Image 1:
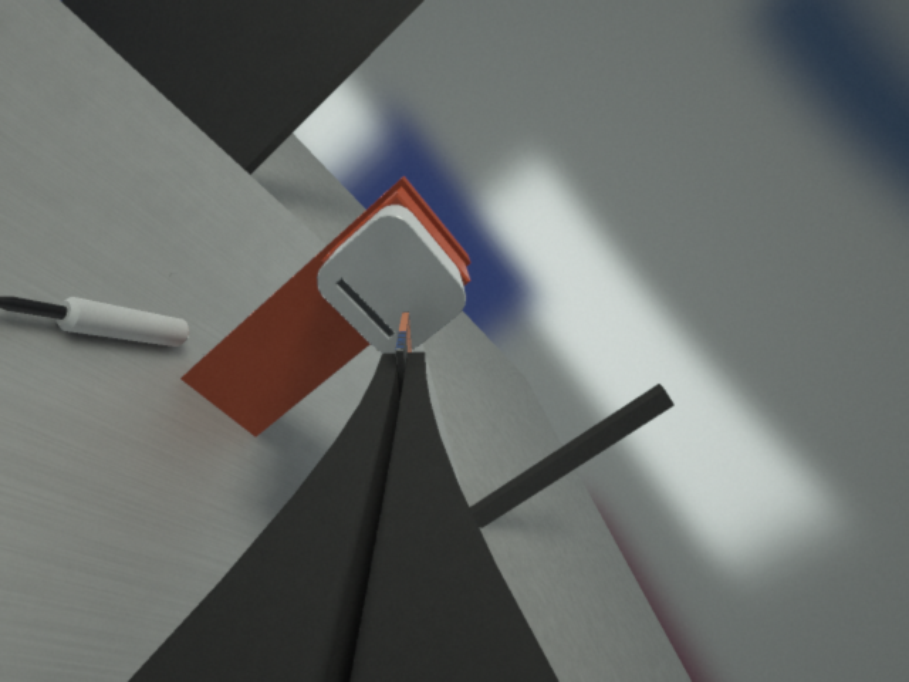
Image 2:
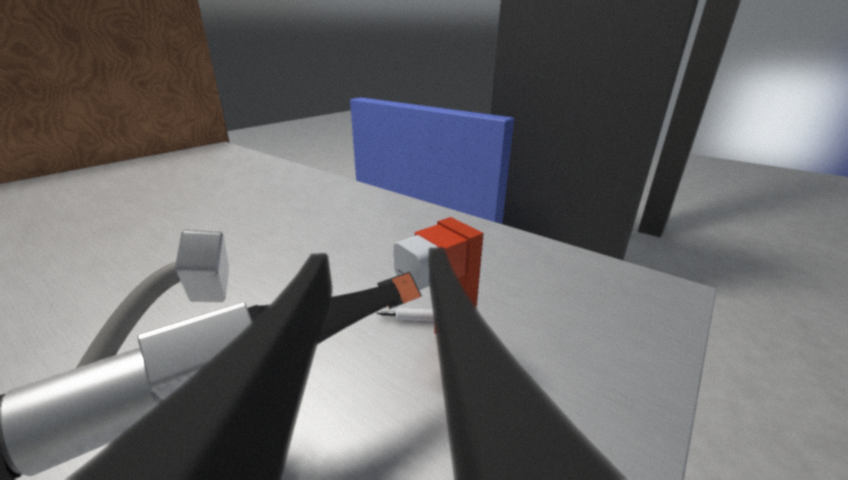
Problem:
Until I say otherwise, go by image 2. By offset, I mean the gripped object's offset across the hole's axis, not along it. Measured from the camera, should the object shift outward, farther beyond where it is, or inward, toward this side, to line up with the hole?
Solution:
Outward
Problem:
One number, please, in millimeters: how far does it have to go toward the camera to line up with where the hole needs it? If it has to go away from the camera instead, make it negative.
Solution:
-15 mm
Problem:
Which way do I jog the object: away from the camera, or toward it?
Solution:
away
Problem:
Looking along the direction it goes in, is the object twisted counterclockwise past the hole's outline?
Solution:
No.
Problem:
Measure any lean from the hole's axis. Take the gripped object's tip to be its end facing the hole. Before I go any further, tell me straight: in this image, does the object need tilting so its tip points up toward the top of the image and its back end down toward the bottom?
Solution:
Yes
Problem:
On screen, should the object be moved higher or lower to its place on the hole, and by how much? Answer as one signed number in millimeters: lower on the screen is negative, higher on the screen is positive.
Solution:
+9 mm
